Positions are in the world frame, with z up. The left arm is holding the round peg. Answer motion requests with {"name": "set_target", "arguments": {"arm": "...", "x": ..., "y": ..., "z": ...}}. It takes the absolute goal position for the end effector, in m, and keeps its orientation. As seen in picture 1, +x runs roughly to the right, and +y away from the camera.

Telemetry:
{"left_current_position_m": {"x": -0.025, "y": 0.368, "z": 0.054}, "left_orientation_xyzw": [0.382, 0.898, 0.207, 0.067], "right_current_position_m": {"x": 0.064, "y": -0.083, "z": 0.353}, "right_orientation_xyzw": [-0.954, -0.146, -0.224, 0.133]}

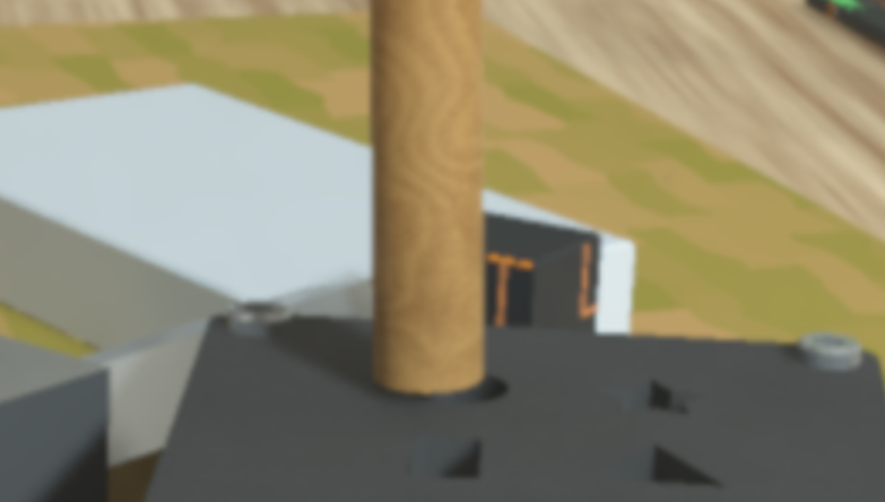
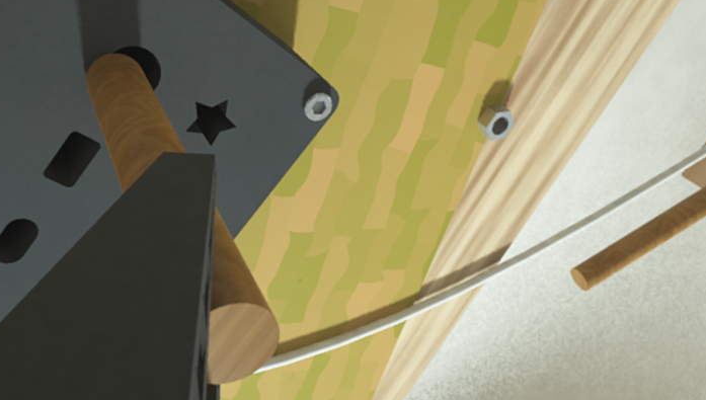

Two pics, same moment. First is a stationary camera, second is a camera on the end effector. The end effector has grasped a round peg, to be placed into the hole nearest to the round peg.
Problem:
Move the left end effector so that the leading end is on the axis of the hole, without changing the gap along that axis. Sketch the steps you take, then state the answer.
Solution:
Now at {"x": -0.025, "y": 0.368, "z": 0.054}
Move by {"x": 0.002, "y": 0.003, "z": 0.000}
x: -0.025 + 0.002 = -0.023
y: 0.368 + 0.003 = 0.371
z: 0.054 + 0.000 = 0.054
So: {"name": "set_target", "arguments": {"arm": "left", "x": -0.023, "y": 0.371, "z": 0.054}}
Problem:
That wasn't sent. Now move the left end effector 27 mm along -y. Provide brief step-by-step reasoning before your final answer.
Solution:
Now at {"x": -0.025, "y": 0.368, "z": 0.054}
Move by {"x": 0.000, "y": -0.027, "z": 0.000}
x: -0.025 + 0.000 = -0.025
y: 0.368 - 0.027 = 0.341
z: 0.054 + 0.000 = 0.054
So: {"name": "set_target", "arguments": {"arm": "left", "x": -0.025, "y": 0.341, "z": 0.054}}
